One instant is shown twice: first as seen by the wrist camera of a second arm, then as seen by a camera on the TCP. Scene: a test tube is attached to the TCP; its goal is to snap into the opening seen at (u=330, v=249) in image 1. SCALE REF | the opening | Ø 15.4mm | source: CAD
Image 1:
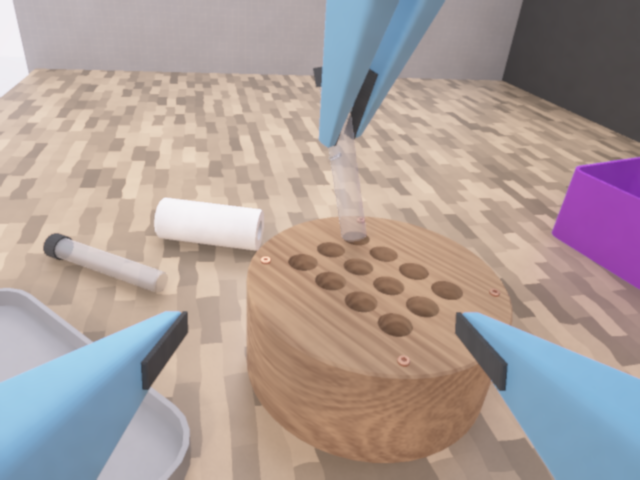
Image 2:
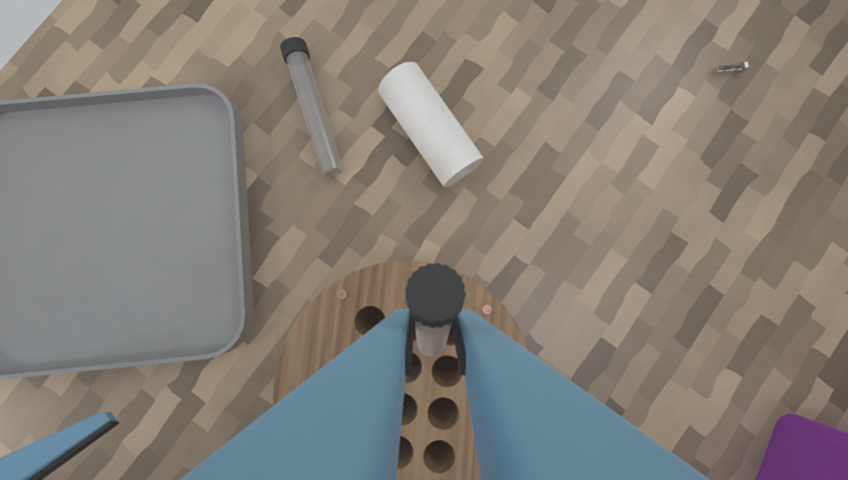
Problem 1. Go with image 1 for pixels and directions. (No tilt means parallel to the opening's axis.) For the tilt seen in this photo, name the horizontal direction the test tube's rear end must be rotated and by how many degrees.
Right, 14°
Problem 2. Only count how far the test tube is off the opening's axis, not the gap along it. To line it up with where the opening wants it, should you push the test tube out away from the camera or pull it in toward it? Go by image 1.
Pull in
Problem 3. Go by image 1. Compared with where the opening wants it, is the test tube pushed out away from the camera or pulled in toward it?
Pushed out
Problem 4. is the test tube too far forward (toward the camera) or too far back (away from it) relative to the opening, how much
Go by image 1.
too far back, 4 mm
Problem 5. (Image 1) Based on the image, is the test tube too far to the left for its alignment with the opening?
No
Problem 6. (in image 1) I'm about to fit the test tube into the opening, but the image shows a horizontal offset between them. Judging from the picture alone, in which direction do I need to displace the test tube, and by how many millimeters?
Left, 12 mm.
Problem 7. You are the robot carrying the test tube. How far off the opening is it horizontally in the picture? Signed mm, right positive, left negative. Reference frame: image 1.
+12 mm
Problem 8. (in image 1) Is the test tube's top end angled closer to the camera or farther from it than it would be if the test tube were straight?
It's angled farther from the camera.
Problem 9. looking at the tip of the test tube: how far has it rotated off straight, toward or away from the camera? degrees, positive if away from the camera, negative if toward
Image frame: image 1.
-10°
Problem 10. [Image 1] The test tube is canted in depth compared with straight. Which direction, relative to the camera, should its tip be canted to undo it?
Away from the camera
